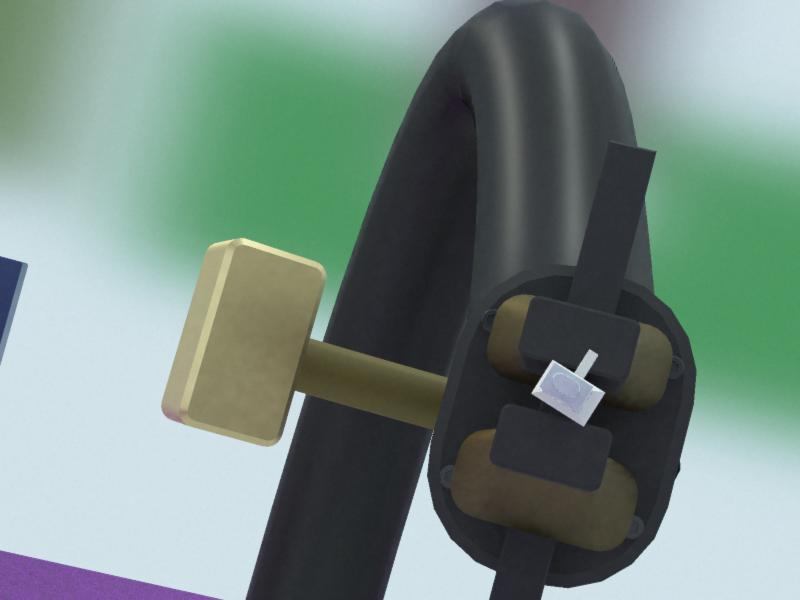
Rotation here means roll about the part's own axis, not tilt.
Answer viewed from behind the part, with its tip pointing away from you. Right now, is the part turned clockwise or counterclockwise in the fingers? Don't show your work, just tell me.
counterclockwise
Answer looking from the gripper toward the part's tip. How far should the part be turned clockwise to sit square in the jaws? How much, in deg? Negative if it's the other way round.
18
